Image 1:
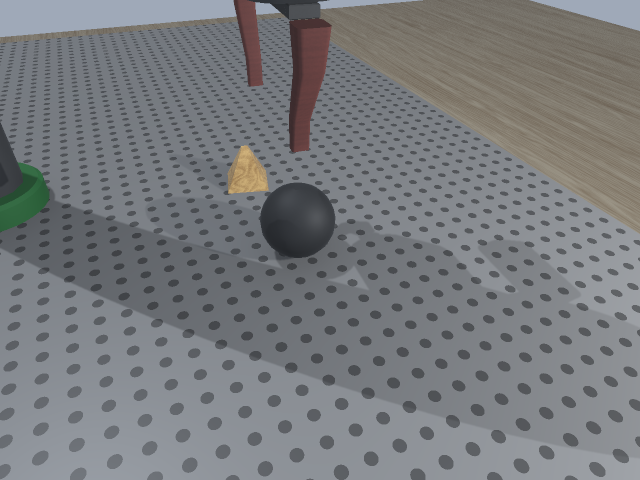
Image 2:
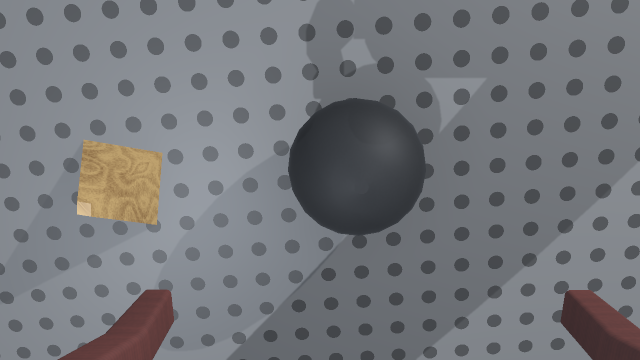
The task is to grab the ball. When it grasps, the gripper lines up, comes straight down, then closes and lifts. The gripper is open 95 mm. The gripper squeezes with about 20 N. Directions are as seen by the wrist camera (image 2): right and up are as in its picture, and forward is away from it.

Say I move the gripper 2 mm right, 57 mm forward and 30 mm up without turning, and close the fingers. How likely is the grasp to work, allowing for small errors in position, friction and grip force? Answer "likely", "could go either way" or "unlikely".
unlikely

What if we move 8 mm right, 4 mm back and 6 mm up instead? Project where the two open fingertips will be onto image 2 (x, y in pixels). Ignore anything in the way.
(200, 287) and (602, 288)

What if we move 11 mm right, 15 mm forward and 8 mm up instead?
(229, 263) and (573, 264)
